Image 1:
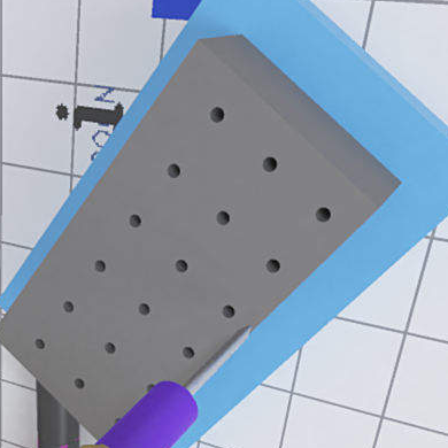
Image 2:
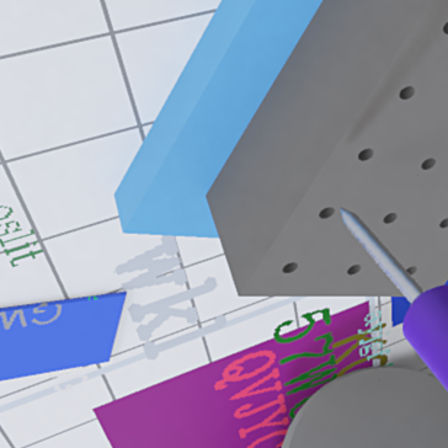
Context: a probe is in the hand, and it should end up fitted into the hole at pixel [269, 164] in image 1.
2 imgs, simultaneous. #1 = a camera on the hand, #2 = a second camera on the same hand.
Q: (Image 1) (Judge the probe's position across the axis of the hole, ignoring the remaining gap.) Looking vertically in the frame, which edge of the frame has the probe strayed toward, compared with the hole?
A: The bottom edge
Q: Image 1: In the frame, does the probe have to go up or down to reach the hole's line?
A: It has to go up in the frame.
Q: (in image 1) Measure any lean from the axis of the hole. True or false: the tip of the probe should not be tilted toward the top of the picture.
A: True
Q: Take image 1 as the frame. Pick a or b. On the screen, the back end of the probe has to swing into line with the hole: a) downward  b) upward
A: b
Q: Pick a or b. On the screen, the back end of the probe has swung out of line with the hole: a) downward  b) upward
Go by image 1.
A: a
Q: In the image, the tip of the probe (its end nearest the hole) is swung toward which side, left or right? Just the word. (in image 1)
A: right
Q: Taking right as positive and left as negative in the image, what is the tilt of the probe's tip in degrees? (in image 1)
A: 8°
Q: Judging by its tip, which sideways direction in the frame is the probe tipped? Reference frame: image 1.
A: Right
